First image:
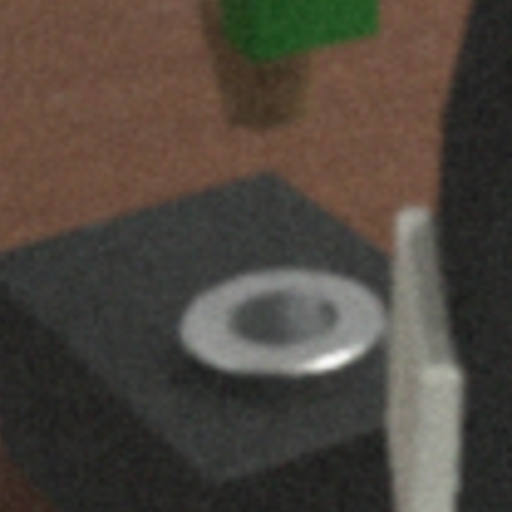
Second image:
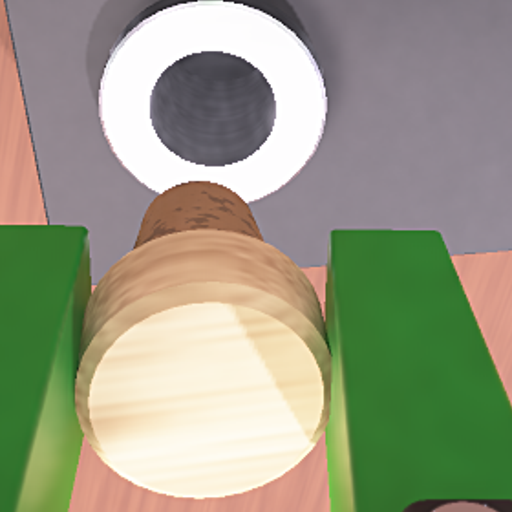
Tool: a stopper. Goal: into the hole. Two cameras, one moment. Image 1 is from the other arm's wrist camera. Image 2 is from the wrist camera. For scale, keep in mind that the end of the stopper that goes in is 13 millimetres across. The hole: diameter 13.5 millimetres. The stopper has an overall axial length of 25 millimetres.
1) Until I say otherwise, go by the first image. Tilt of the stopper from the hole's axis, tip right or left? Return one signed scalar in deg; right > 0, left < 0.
+3
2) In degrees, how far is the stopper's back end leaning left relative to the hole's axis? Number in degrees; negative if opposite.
+3
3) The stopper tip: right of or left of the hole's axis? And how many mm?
0 mm
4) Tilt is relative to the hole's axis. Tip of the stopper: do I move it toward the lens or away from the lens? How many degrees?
Away from the lens, 3°
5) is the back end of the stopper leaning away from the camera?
yes
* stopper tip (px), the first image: (270, 113)
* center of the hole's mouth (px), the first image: (282, 317)
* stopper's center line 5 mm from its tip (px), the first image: (265, 69)
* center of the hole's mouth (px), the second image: (212, 110)
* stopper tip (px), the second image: (198, 231)
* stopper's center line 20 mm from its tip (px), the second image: (205, 362)
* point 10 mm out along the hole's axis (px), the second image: (209, 151)
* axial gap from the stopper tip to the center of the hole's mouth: 26 mm
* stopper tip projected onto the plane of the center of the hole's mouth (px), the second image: (210, 109)
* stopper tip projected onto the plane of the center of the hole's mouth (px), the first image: (282, 319)
